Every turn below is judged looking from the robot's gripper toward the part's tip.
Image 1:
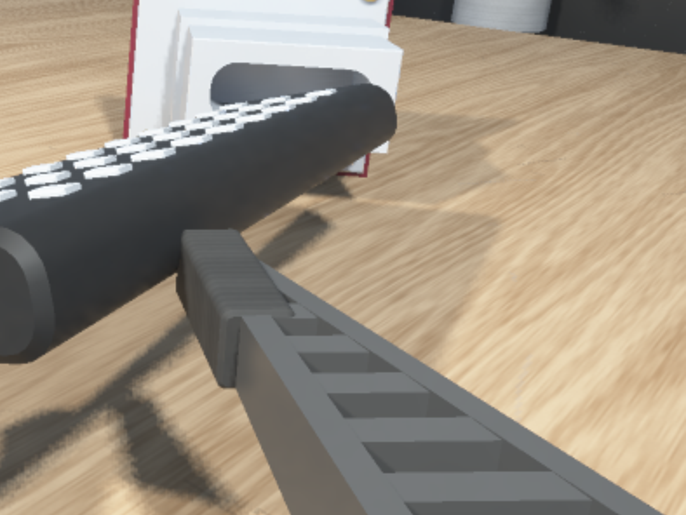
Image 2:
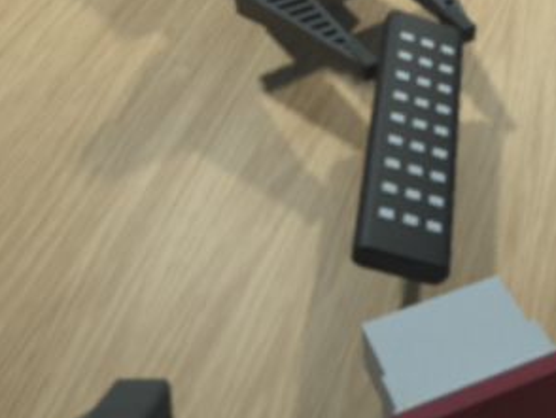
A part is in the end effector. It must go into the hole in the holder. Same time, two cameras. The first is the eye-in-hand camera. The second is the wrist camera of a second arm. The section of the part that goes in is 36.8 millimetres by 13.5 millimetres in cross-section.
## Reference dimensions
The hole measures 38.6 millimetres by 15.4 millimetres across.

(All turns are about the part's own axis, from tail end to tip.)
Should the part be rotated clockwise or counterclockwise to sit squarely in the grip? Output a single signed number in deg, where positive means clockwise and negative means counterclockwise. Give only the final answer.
13
